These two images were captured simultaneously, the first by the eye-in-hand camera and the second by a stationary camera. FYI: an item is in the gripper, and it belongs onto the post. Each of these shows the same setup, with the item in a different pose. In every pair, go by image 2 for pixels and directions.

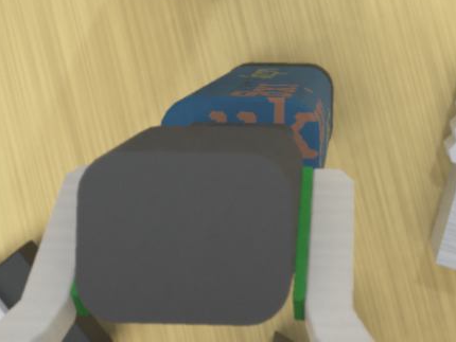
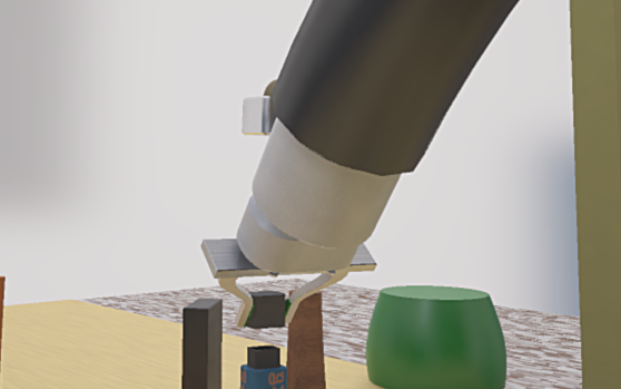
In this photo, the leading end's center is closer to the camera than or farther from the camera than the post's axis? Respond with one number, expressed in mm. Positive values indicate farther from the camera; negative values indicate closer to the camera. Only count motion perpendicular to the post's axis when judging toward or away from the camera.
0.0
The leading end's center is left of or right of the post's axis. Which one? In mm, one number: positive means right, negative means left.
0.0
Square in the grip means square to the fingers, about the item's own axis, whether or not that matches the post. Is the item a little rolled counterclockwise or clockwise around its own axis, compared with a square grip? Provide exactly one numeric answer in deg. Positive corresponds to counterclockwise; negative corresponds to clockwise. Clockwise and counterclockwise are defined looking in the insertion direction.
0
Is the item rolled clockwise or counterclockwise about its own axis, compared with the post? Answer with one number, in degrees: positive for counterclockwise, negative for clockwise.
0
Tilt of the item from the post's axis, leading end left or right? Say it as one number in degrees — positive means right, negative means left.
0
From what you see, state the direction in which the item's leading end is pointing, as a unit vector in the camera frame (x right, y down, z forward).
[-0.01, 0.99, -0.11]

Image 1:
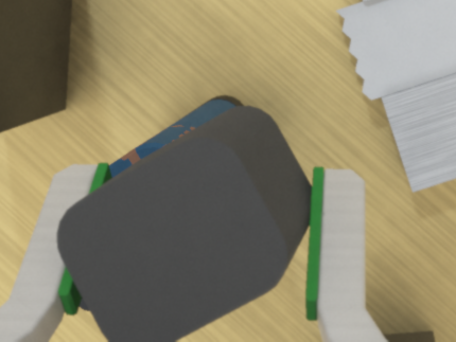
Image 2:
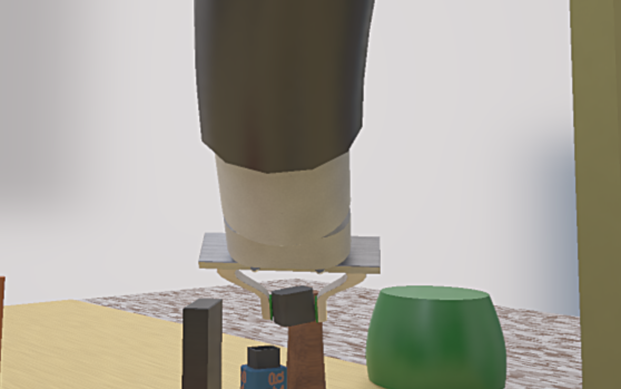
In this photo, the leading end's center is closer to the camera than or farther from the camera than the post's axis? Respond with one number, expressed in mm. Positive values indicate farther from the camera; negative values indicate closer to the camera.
8.3
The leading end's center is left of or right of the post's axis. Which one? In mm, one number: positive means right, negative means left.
17.6
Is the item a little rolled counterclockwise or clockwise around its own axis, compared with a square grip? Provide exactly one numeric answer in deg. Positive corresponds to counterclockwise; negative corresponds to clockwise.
31
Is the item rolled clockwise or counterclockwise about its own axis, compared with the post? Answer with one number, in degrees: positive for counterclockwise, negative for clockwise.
-4
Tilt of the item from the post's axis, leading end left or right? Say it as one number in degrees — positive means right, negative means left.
7
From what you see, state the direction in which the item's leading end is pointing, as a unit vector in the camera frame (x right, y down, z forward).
[0.11, 0.99, -0.06]
